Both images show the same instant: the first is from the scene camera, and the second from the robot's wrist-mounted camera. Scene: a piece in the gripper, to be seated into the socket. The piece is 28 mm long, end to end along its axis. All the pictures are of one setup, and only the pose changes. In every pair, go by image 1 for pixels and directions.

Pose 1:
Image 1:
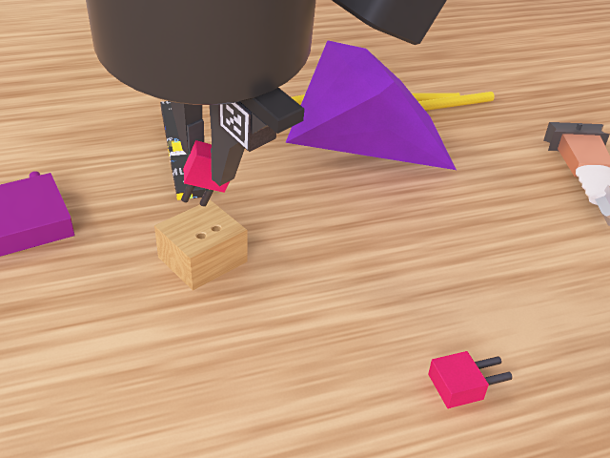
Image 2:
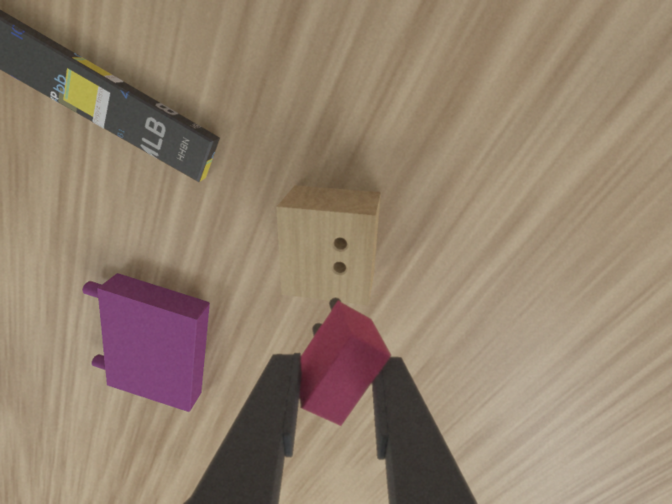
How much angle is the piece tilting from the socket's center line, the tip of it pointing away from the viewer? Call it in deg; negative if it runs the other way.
8

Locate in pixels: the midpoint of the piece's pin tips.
[193, 201]

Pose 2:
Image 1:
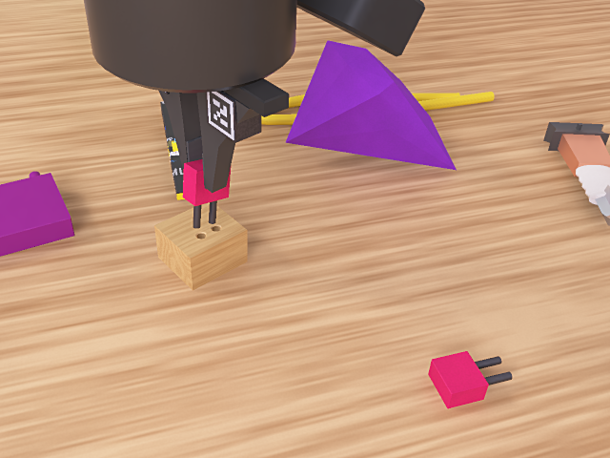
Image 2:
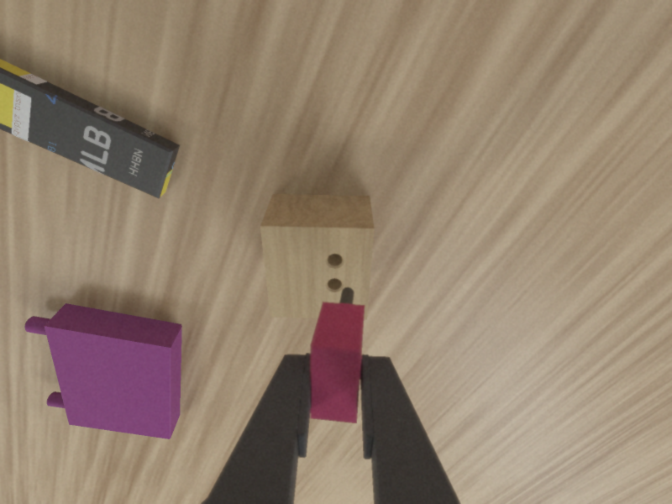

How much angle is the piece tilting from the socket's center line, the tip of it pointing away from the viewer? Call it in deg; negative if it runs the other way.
-10

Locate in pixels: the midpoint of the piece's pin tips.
[204, 224]

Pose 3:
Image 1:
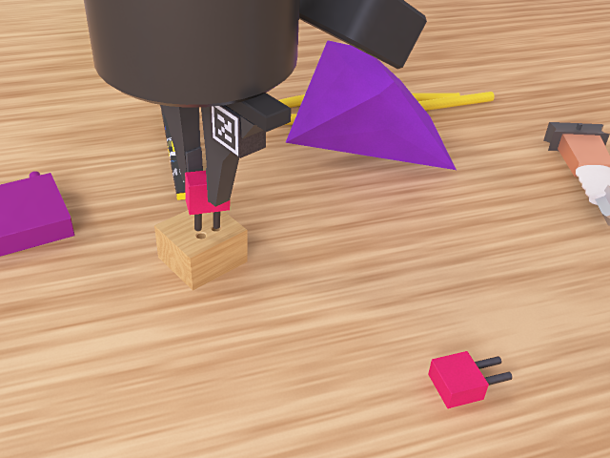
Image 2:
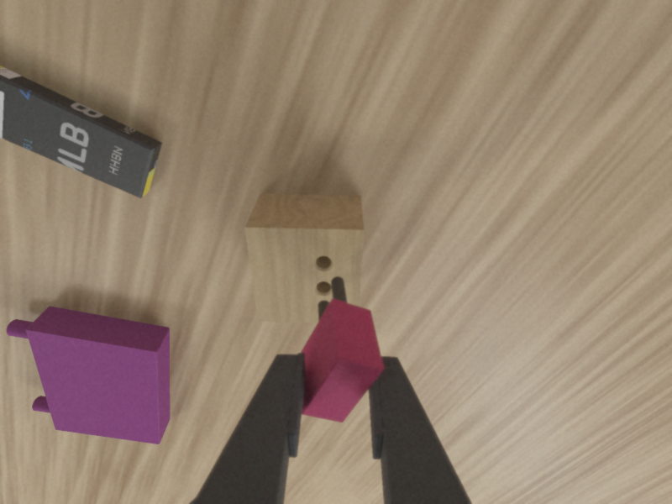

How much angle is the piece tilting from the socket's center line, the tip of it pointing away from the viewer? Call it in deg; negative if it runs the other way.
5

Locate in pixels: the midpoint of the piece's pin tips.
[207, 227]

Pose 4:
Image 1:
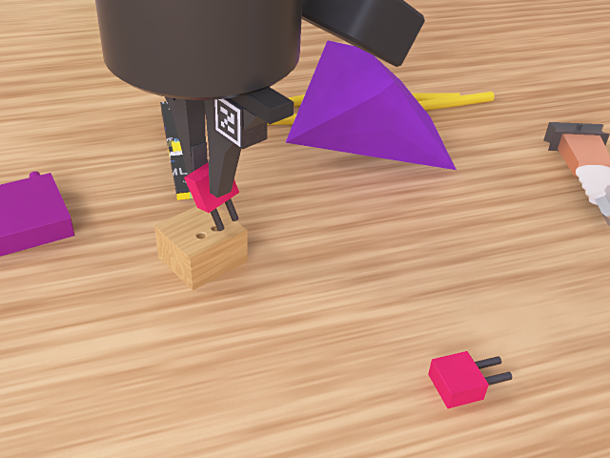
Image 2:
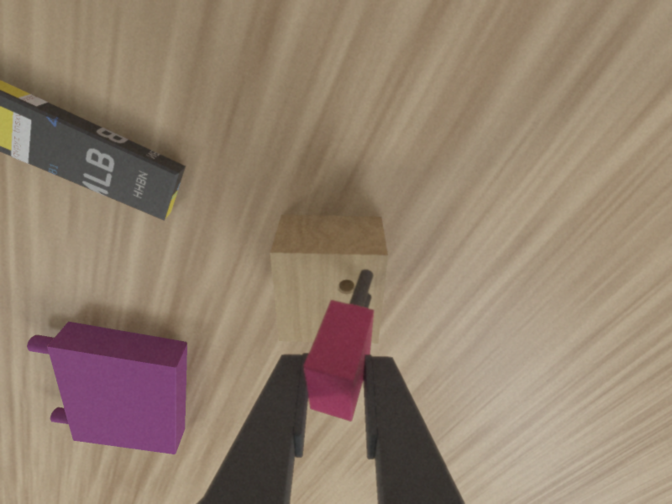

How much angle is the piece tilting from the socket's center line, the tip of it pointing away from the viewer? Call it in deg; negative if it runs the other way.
-8

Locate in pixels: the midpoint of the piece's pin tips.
[228, 224]

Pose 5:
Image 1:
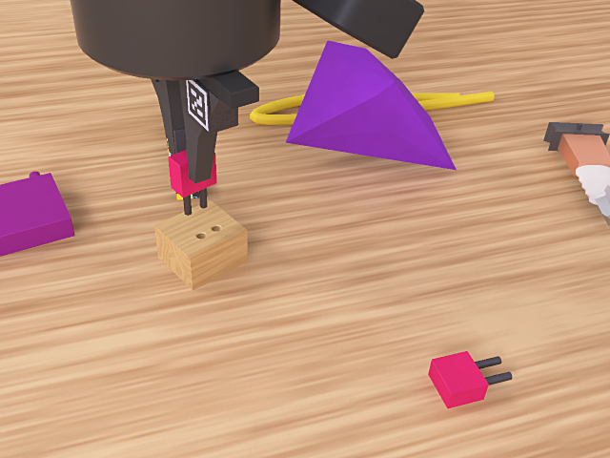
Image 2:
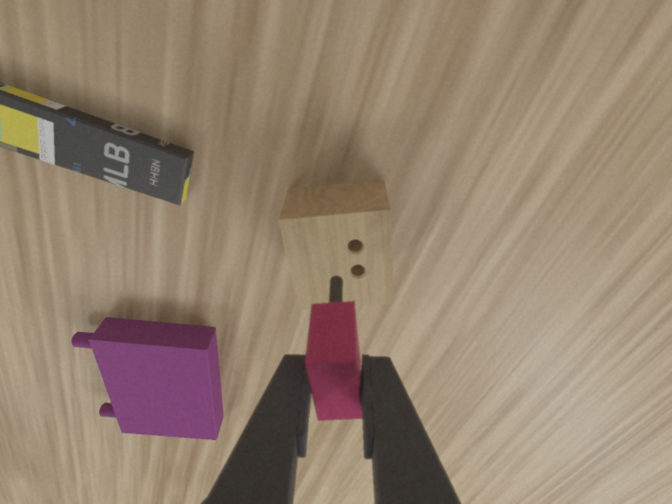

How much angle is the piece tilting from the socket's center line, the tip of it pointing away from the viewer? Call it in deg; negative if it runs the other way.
0

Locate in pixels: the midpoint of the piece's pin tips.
[195, 209]

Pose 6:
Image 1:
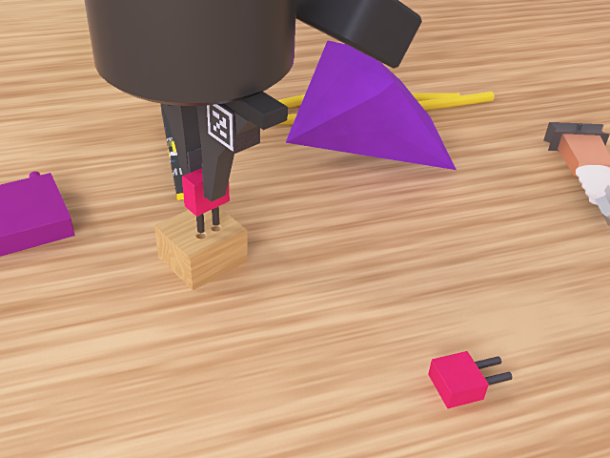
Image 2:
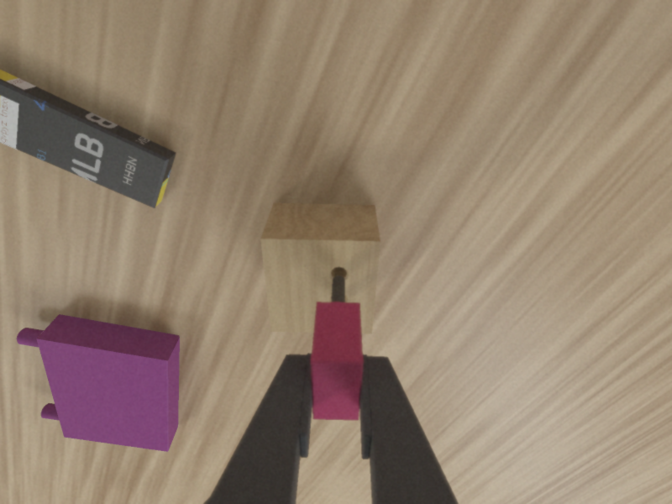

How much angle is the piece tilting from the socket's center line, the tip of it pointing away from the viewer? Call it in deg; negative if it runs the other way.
0

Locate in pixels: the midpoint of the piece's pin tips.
[208, 227]
